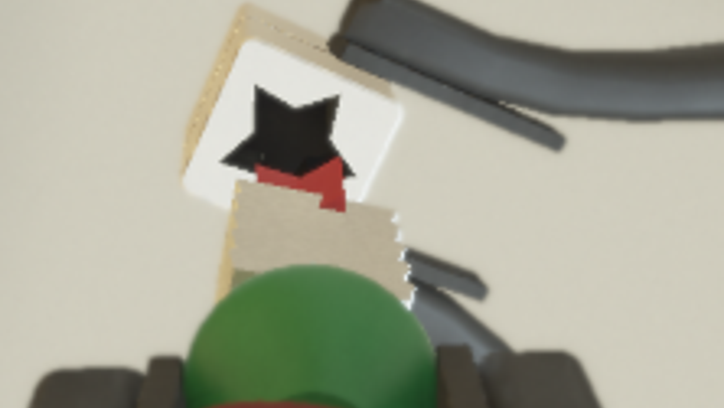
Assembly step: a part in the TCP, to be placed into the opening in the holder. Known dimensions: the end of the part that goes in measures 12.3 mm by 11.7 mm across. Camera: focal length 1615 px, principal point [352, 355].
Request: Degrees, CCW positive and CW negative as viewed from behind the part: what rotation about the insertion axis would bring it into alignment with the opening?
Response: -13°
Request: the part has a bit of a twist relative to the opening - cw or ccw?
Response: ccw
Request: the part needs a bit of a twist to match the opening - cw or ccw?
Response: cw
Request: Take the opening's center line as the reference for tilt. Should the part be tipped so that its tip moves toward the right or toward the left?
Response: Its tip should move toward the left.
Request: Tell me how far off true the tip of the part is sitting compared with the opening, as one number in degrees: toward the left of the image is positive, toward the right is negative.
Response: -2°
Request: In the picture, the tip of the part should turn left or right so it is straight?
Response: left
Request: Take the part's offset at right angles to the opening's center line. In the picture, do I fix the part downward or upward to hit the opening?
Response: Fix it downward in the picture.
